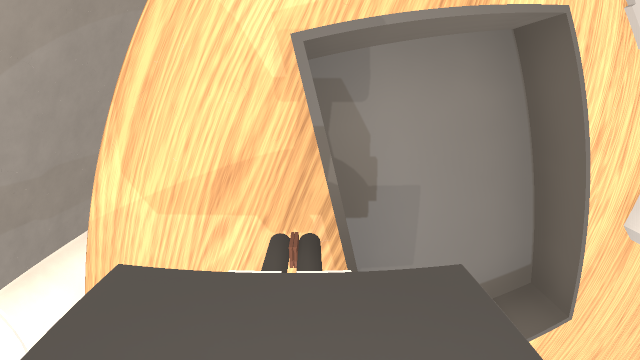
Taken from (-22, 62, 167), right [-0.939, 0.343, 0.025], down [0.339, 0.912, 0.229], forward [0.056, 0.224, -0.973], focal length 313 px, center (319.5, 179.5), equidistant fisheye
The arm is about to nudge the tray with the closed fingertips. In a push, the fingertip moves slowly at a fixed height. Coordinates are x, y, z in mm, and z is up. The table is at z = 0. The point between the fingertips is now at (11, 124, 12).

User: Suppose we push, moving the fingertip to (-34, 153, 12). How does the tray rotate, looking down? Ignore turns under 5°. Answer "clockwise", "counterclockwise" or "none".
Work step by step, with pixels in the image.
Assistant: The push goes from (295, 241) to (389, 258).
In the image, it goes mostly right.
The center of mass is at (460, 200). Projected to the push's height, it's at (456, 197).
The push's line passes below the center of mass.
Pushing right, below the center of mass, turns it counterclockwise.
Answer: counterclockwise

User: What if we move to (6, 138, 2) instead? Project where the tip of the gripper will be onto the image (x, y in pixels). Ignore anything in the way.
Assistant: (313, 250)

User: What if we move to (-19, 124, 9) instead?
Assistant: (347, 220)
